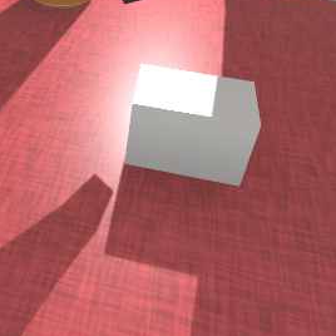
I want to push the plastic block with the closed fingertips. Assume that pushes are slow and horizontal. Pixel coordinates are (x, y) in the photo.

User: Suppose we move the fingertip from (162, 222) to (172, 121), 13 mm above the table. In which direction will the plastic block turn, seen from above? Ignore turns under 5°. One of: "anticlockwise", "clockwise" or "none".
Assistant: clockwise
